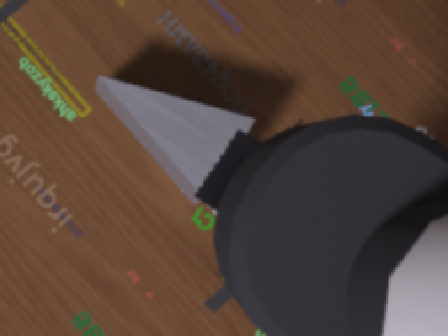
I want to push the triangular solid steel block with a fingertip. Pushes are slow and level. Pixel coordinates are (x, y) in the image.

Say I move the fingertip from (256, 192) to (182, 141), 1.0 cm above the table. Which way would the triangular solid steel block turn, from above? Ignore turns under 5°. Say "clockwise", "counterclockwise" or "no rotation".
no rotation
